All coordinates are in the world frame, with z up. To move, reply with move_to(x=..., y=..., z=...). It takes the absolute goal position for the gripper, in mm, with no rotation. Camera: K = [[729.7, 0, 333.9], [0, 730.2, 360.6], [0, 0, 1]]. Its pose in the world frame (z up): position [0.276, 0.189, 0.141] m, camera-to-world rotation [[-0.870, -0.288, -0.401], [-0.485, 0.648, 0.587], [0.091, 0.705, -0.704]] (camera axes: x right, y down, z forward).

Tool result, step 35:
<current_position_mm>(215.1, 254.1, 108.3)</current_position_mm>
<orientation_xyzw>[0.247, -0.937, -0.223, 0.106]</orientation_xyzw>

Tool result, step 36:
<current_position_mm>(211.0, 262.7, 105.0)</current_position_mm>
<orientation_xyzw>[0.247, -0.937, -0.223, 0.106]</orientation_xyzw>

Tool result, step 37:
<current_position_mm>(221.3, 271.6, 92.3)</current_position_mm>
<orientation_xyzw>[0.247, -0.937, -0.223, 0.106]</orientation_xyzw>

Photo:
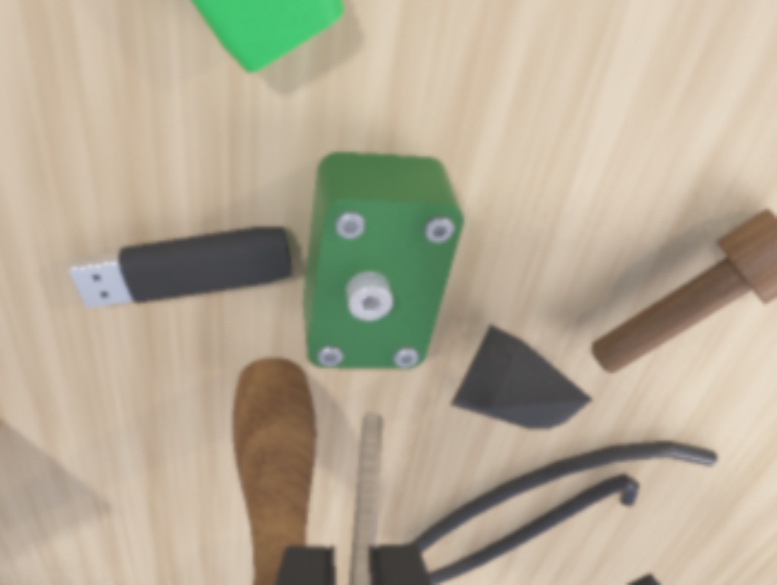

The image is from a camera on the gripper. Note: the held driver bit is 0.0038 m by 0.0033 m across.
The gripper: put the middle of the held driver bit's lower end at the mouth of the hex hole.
move_to(x=214.3, y=274.8, z=55.0)

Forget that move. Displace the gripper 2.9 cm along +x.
move_to(x=250.3, y=271.6, z=92.3)
